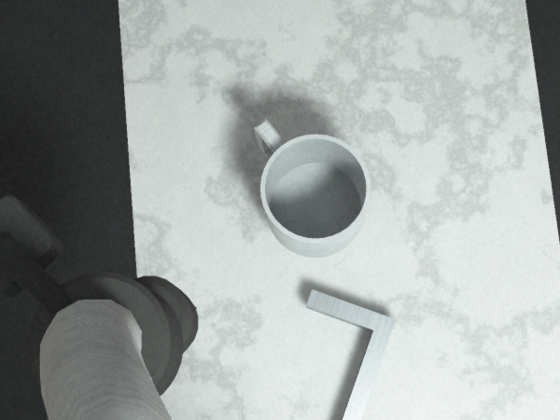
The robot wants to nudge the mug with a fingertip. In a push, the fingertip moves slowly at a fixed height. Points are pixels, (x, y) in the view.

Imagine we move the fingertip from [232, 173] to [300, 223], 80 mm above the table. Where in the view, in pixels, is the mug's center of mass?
[310, 194]

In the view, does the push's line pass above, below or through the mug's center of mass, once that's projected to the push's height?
Below it

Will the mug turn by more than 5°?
Yes
